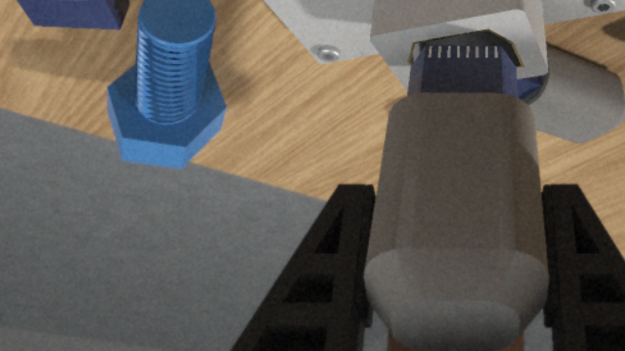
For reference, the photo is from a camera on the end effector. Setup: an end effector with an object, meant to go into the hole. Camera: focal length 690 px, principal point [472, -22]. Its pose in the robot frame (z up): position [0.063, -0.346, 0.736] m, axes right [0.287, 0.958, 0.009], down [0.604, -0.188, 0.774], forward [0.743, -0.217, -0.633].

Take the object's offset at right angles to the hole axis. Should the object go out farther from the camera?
Yes

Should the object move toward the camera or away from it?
away

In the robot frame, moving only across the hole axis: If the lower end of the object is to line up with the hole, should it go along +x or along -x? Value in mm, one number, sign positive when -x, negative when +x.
-1.1

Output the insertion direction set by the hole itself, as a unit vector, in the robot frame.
[0.00, 0.00, -1.00]

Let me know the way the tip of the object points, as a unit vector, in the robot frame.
[0.28, -0.06, -0.96]

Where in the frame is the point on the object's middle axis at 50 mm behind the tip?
[456, 293]

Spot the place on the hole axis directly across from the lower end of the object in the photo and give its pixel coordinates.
[462, 74]

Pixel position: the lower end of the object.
[463, 71]

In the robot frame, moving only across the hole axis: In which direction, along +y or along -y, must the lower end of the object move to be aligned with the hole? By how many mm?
-y, 0.7 mm

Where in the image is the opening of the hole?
[462, 56]

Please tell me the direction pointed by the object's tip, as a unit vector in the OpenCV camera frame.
[0.01, -0.56, 0.83]

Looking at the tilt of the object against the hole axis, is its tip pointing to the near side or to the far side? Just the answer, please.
Far side

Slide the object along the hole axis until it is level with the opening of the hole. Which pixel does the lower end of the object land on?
[463, 53]

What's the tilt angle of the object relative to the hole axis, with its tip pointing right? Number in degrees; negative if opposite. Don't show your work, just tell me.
+1.3

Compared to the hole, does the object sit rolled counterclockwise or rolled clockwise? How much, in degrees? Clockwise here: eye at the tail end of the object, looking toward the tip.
Clockwise, 16.7 degrees
